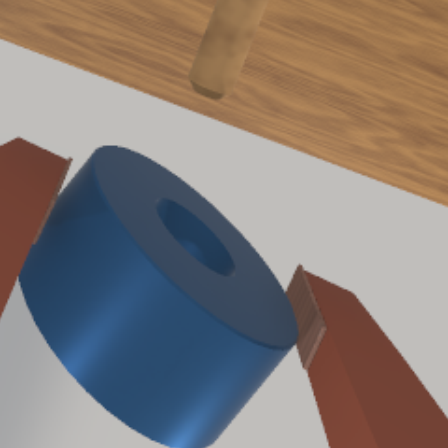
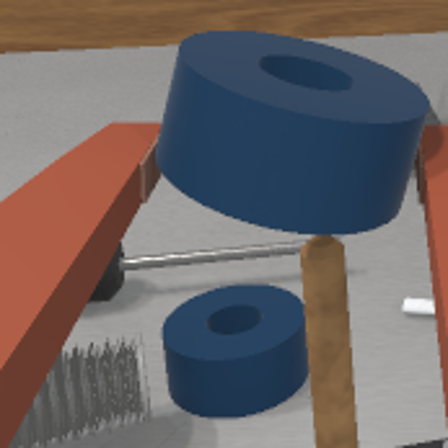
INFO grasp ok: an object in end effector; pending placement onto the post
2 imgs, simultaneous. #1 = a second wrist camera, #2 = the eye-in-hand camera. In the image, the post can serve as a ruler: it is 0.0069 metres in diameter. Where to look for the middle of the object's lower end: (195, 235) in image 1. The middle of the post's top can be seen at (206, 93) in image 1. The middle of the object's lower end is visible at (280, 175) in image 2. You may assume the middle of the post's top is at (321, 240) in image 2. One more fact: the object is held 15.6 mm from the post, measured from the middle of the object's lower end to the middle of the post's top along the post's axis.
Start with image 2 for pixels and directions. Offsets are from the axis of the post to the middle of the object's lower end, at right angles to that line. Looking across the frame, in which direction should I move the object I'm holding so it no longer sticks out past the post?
To the right.
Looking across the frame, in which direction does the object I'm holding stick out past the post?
To the left.
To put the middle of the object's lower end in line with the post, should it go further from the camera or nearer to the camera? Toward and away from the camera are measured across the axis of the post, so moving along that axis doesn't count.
further
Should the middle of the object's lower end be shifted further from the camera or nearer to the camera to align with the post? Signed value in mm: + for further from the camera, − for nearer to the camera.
10.7
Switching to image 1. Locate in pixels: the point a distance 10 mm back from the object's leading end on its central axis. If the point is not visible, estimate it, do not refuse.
(147, 294)
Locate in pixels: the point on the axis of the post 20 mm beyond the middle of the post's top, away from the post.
(157, 220)
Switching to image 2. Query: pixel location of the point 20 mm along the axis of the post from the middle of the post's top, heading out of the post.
(312, 117)
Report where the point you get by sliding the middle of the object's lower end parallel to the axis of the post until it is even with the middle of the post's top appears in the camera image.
(289, 278)
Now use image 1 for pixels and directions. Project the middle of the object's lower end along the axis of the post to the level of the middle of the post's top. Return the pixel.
(238, 125)
